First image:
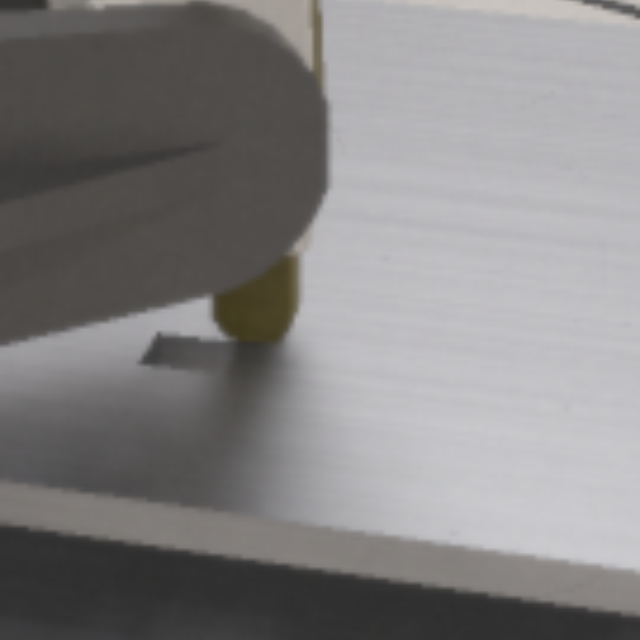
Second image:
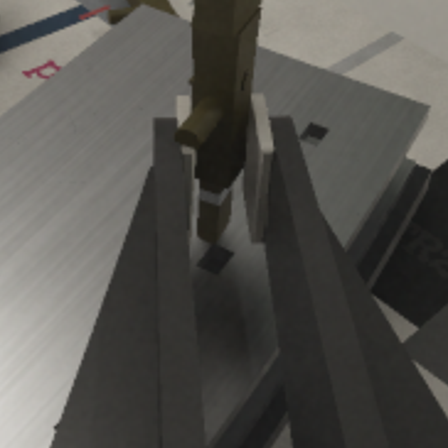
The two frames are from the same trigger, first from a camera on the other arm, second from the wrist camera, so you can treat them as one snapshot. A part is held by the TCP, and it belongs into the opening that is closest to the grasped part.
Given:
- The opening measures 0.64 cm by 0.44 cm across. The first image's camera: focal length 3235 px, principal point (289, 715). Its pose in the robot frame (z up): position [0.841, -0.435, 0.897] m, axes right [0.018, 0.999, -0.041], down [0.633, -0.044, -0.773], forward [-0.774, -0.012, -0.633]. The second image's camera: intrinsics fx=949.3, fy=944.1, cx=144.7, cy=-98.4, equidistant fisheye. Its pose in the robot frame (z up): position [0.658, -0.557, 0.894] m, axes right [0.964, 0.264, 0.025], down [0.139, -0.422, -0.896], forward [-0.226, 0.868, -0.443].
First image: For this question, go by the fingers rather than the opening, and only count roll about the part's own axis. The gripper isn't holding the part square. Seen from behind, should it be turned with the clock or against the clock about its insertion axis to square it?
It should be turned against the clock.

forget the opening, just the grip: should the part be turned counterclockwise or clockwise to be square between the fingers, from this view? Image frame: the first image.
counterclockwise

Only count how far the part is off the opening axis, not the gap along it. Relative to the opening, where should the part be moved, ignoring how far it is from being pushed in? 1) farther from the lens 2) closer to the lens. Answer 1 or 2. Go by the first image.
2

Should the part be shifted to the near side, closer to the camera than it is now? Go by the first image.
Yes

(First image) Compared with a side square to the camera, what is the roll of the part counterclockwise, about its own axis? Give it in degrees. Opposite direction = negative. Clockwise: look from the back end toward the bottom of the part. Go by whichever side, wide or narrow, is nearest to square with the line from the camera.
-12.1

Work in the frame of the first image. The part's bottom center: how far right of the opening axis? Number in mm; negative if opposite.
5

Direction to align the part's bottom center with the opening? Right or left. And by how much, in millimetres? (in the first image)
Left, 5 mm

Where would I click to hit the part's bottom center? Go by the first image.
(257, 332)

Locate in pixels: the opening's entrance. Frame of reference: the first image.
(189, 353)

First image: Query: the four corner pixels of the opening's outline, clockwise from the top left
(157, 332), (240, 342), (222, 375), (138, 364)

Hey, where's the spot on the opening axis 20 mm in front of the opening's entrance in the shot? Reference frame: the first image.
(171, 108)

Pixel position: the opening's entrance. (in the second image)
(215, 259)

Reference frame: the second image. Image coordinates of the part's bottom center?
(213, 235)

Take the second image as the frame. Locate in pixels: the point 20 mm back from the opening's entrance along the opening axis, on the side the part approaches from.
(224, 177)

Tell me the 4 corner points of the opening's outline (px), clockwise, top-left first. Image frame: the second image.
(213, 243), (235, 252), (217, 275), (195, 265)

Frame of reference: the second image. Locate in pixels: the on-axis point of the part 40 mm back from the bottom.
(225, 50)

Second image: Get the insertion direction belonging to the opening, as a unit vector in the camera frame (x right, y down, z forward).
[-0.02, 0.90, 0.44]

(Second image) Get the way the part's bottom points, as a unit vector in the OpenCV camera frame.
[-0.01, 0.91, 0.41]

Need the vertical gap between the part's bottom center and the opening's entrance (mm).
1 mm

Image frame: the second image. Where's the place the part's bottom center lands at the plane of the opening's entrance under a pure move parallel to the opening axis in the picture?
(212, 237)

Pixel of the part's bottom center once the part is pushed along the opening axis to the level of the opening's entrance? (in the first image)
(257, 339)

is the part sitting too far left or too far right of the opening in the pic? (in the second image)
too far left

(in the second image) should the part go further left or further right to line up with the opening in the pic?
further right
